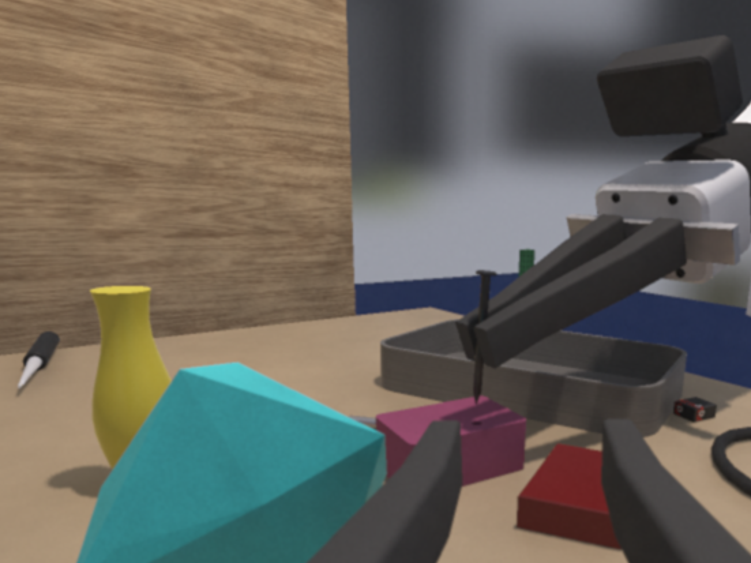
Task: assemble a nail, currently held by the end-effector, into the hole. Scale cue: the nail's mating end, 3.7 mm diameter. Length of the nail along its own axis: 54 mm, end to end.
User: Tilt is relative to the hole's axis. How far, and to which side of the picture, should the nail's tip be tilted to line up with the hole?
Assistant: 3° to the right

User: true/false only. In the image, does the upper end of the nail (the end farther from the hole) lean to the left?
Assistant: false
